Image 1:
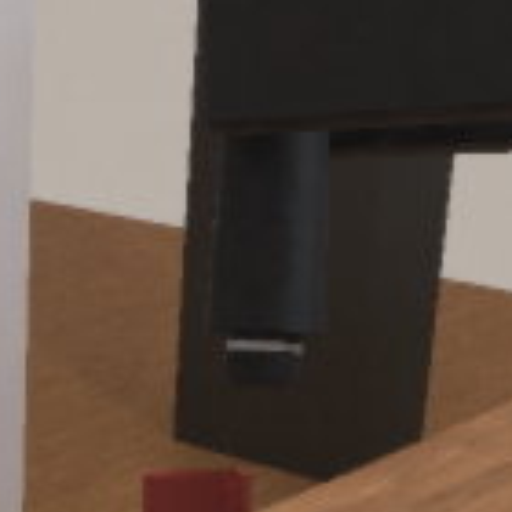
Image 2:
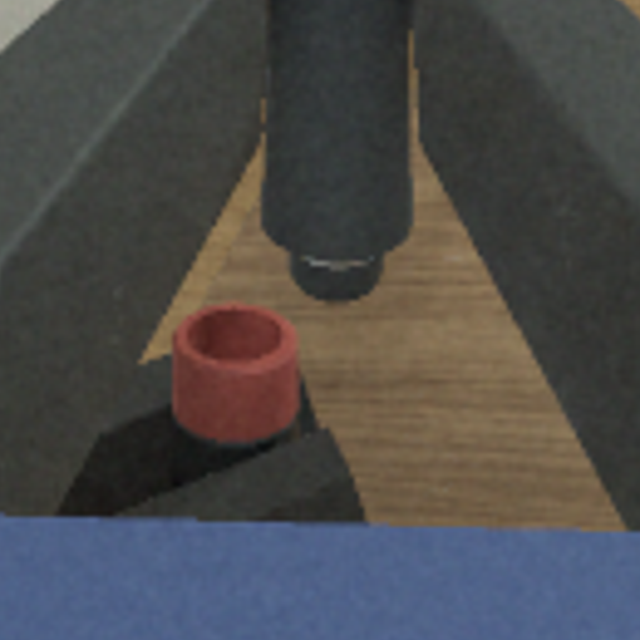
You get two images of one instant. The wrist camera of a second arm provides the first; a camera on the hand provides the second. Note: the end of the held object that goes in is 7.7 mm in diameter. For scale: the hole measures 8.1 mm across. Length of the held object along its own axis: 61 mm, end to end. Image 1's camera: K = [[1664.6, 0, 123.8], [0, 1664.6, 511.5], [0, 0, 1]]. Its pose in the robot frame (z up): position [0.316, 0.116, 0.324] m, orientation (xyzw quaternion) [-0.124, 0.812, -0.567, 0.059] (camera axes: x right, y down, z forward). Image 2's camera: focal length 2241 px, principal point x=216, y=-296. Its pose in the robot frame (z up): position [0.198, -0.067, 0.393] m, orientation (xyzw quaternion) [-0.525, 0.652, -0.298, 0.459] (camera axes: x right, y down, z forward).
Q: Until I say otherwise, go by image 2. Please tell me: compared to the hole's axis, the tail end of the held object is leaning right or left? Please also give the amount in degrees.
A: 0.0°
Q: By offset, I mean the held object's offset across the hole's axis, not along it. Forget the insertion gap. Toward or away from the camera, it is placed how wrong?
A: Too much toward the camera
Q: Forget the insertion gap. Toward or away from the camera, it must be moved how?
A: Away from the camera
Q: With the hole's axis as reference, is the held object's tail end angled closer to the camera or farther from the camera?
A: closer
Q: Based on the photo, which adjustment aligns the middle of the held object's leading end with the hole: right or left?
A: left
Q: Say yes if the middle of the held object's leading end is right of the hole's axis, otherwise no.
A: yes
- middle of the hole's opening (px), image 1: x=196, y=471
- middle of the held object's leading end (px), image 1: x=261, y=387
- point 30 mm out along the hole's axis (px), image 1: x=193, y=165
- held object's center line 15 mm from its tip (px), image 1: x=269, y=239
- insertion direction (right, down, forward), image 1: [0.01, 1.00, 0.04]
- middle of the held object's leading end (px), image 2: x=335, y=278
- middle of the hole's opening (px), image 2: x=235, y=335
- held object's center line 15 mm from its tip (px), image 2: x=338, y=115
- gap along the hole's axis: 0.0084 m
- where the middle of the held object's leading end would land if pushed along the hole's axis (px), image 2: x=334, y=369
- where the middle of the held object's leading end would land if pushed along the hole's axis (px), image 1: x=261, y=469
